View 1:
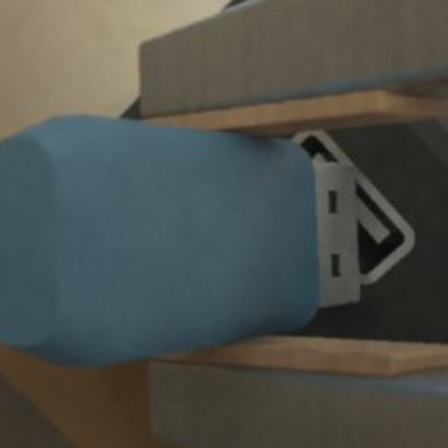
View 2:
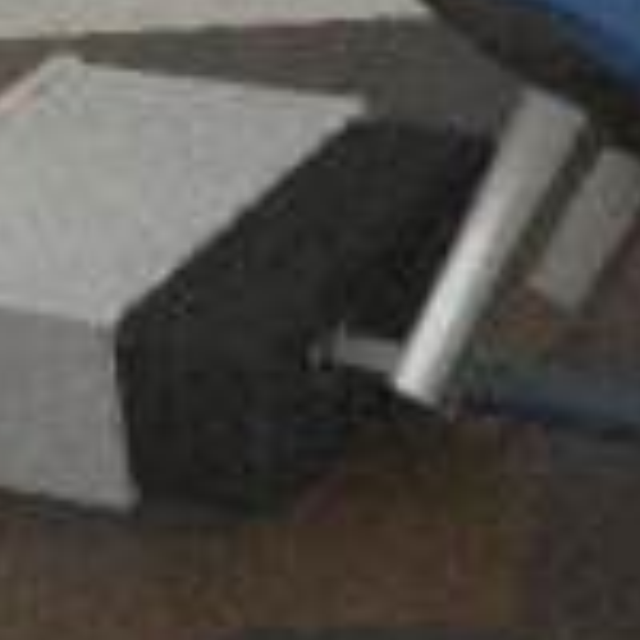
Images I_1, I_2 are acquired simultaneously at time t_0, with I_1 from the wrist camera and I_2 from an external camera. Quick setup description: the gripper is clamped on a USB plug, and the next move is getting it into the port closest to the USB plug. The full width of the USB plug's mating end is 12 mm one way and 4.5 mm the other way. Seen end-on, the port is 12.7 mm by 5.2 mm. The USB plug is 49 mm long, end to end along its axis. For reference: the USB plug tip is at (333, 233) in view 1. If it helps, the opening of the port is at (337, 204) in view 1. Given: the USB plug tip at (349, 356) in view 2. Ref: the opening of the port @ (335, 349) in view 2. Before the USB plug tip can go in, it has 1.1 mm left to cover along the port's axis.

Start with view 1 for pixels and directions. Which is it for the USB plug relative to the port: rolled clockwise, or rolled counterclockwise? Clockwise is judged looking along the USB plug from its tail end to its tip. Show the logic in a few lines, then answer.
Across its tip, its midline runs from (330, 165) to (336, 302)
Matched to the port, that would run from (290, 183) to (378, 286)
So it's rolled about 40° clockwise
Answer: clockwise
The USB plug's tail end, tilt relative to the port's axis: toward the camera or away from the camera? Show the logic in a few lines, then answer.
Tip at (333, 233)
30 mm back along its center line: (172, 237)
If it were straight, that would be at (187, 237)
The difference has a component of 15.4 px away from the camera
At about 13.32 px/mm, that's 15.4 / 13.32 = 1.2 mm
Its tail end leans asin(1.2 / 30) = 2° that way, so its tip points toward the camera
Answer: away
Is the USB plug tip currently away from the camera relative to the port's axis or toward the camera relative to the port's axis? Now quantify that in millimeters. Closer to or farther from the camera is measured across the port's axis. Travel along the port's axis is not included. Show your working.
View 1: tip at (333, 233), port at (337, 204)
View 2: tip at (349, 356), port at (335, 349)
Let g be the gap along the axis, d the offset away from view 1's camera, and s the offset downward in view 1
s ≈ 2.6 mm
In view 1 it looks 0.3 mm out along the axis: 0.32 g + 0.95 d - 0.03 s = 0.3
In view 2 it looks 2.1 mm out along the axis: 0.89 g - 0.08 d + 0.44 s = 2.1
Solving: g = 1.1 mm, d = 0.0 mm
Answer: 0.0 mm
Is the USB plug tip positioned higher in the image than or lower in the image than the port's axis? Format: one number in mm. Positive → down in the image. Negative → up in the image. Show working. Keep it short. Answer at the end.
Tip at (333, 233), port at (337, 204)
Gap along the axis ≈ 1.1 mm
Pushed straight in, it lands at (337, 233)
Its miss has a component of 29.5 px down in the image
Scale that way ≈ 11.28 px/mm
Offset = 29.5 / 11.28 = 2.6 mm
Answer: 2.6
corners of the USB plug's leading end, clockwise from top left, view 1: (306, 166), (355, 164), (361, 302), (311, 301)
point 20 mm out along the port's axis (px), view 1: (250, 201)
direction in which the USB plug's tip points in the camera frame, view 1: [0.58, 0.04, 0.81]
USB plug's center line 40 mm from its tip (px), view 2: (598, 407)
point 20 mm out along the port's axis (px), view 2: (459, 370)
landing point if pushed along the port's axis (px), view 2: (342, 354)
